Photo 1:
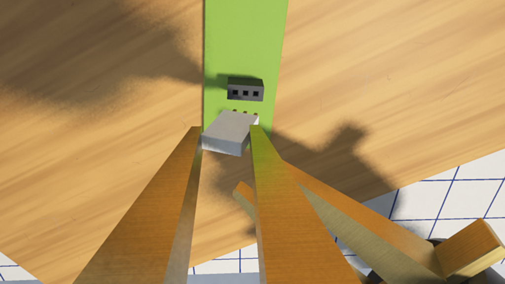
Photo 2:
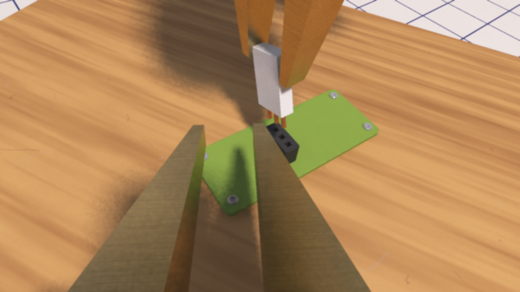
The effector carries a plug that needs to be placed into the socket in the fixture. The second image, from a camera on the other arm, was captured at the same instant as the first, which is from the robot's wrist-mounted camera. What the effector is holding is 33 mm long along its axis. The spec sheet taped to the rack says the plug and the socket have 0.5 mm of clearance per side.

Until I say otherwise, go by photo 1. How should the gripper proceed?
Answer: Swing the plug's back end 18° to the right and 3° further from the camera, pivoting on its tip. Move the plug 0.7 mm to the right and 4.6 mm nearer to the camera. Then push it straight in.
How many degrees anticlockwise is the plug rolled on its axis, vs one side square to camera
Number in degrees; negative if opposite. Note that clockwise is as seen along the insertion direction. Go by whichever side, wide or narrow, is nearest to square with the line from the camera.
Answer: +30
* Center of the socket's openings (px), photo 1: (245, 93)
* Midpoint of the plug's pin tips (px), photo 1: (245, 112)
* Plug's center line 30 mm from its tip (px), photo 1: (223, 141)
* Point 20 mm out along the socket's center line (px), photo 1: (247, 110)
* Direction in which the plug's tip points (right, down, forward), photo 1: [0.26, -0.46, 0.85]
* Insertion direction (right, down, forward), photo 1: [-0.05, -0.51, 0.86]
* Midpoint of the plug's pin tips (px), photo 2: (276, 122)
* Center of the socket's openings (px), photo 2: (281, 136)
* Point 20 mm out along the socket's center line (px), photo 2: (287, 106)
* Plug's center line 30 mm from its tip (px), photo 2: (271, 57)
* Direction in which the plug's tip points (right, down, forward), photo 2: [0.11, 0.81, 0.58]
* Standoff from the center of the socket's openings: 12.4 mm
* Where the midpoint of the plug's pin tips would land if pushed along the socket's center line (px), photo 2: (273, 140)
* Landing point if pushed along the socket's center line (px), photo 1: (244, 101)
